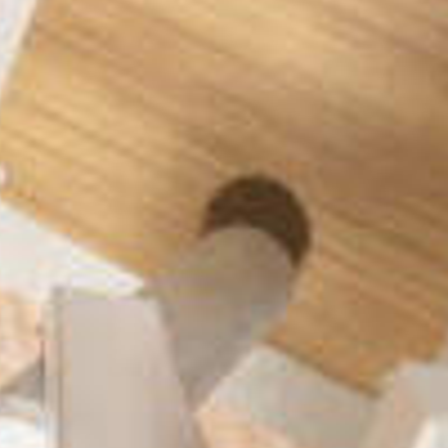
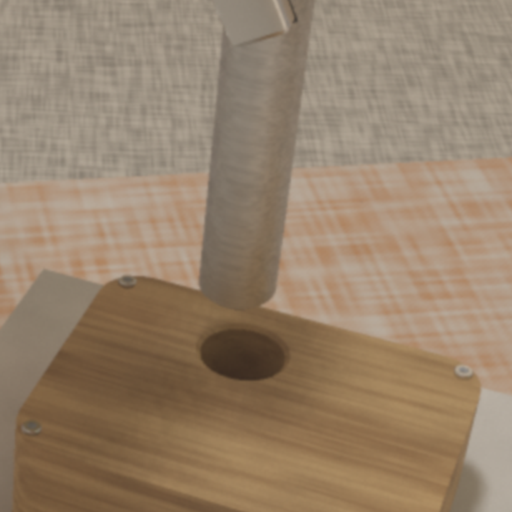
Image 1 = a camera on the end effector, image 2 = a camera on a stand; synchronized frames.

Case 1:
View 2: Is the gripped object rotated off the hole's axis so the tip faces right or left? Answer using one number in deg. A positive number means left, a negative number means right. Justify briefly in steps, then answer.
Tip at (236, 290)
50 mm back along its center line: (256, 119)
If it were straight, that would be at (260, 112)
The difference has a component of 2.7 px left
At about 4.46 px/mm, that's 2.7 / 4.46 = 0.6 mm
Its rear end leans asin(0.6 / 50) = 1° that way, so its tip points right
So: -1
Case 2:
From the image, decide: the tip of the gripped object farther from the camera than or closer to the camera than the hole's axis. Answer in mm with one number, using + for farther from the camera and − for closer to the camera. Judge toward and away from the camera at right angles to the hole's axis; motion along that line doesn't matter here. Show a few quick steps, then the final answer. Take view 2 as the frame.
View 2: tip at (236, 290), hole at (242, 351)
View 1: tip at (245, 276), hole at (254, 232)
Let g be the gap along the axis, d the offset away from view 2's camera, and s the offset to the right in view 2
s ≈ -3.5 mm
In view 2 it looks 14.6 mm out along the axis: 0.79 g + 0.61 d = 14.6
In view 1 it looks 4.6 mm across the axis (down is positive): 0.55 d - 0.84 s = 4.6
Solving: g = 16.2 mm, d = 3.0 mm
So: 3.0
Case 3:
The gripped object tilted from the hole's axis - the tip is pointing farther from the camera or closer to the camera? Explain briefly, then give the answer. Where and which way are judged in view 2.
Tip at (236, 290)
50 mm back along its center line: (256, 119)
If it were straight, that would be at (260, 112)
The difference has a component of 7.4 px closer to the camera
At about 2.25 px/mm, that's 7.4 / 2.25 = 3.3 mm
Its rear end leans asin(3.3 / 50) = 4° that way, so its tip points farther from the camera
So: Farther
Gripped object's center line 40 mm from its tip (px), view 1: (178, 336)
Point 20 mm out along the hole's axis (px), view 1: (223, 261)
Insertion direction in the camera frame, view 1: [0.31, -0.15, 0.94]
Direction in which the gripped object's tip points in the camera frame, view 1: [0.29, -0.09, 0.95]
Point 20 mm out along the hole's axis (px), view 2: (251, 286)
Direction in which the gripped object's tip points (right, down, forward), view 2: [0.00, 0.75, 0.66]
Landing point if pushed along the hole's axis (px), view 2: (229, 342)
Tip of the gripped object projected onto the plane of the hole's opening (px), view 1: (268, 251)
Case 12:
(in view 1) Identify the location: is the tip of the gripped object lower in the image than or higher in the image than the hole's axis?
Lower
